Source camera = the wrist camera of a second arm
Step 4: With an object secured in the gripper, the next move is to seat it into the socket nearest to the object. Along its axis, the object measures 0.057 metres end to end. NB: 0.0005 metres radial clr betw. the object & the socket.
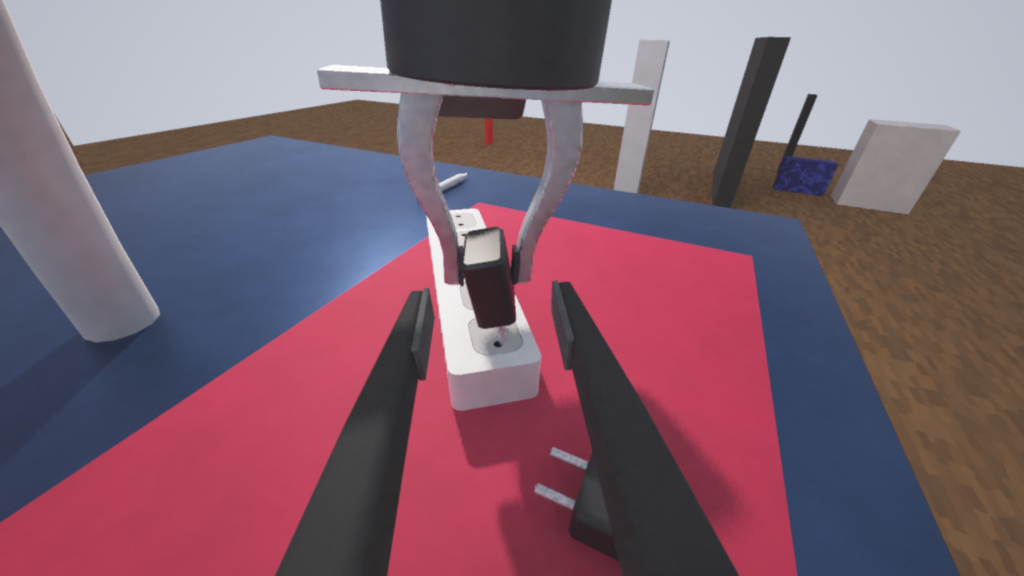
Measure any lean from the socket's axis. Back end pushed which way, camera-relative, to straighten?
Away from the camera.

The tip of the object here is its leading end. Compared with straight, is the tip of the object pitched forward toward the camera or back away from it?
The tip is pitched back away from the camera.

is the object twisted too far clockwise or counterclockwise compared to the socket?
clockwise

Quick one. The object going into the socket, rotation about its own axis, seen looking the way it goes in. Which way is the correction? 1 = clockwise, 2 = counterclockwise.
2

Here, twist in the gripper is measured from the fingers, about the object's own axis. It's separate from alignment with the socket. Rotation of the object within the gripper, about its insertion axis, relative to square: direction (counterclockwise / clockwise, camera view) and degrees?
clockwise, 6.4°

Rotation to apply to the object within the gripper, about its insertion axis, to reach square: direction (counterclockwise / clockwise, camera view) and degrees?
counterclockwise, 6.4°

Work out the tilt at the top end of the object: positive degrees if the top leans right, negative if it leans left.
-10.2°

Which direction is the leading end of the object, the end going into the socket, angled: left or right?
right

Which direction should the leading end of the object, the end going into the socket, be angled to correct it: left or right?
left

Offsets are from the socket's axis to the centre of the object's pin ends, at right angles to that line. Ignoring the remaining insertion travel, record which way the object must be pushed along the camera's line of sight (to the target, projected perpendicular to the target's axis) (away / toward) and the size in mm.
Away, 1.6 mm

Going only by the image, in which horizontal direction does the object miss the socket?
Rightward

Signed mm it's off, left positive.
-4.6 mm
